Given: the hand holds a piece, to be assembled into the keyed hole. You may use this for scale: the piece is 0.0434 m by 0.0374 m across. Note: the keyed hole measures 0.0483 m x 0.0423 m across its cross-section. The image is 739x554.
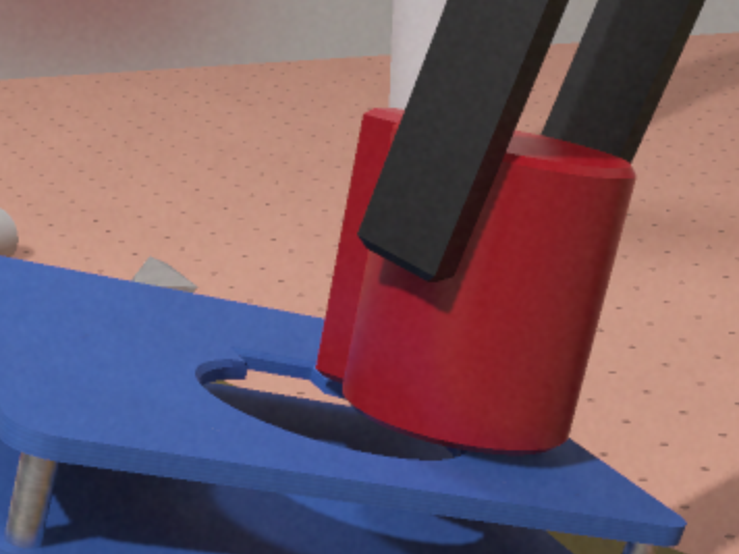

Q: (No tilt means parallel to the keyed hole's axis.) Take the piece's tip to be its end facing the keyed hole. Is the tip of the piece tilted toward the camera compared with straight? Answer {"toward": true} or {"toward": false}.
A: {"toward": false}
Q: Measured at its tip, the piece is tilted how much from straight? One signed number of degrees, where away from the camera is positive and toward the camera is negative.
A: +2°
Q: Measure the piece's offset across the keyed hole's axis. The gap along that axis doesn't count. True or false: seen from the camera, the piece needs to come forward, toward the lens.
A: True
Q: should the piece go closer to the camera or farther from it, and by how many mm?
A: closer to the camera, 10.0 mm
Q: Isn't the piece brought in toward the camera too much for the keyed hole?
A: No
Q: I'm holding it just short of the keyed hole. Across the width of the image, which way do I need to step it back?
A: To the left.
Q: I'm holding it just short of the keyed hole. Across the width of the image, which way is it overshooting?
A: To the right.
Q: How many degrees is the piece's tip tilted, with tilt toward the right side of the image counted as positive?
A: 5°
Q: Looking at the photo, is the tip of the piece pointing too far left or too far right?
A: It's pointing too far right.
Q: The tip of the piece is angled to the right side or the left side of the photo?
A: It is angled to the right side.
